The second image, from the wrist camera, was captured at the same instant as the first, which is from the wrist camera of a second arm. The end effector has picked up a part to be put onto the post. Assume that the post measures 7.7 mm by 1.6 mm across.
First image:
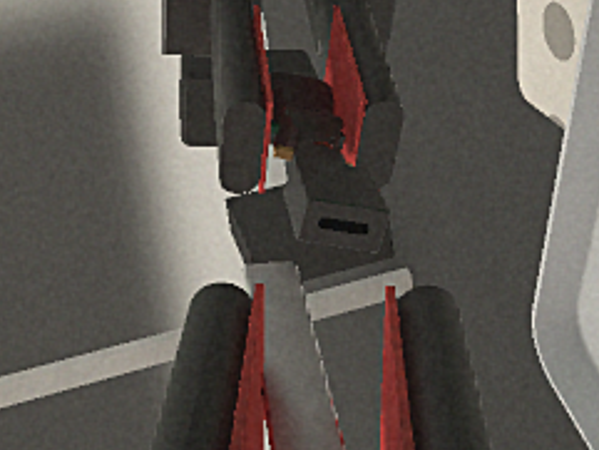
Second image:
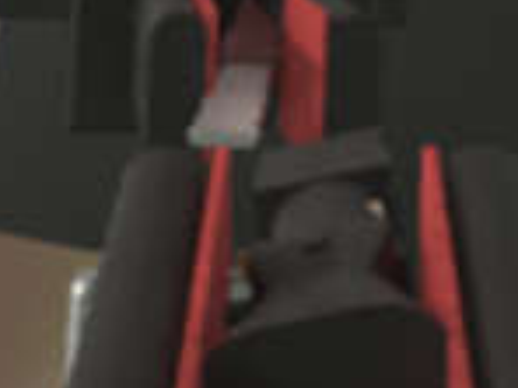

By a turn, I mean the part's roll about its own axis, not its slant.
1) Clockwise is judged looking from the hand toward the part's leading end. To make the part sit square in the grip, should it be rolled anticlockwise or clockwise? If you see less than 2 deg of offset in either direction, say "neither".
Clockwise
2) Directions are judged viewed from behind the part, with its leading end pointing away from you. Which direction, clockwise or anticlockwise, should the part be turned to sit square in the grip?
Clockwise
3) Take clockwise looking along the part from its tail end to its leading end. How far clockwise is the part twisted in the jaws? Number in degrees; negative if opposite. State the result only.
-12
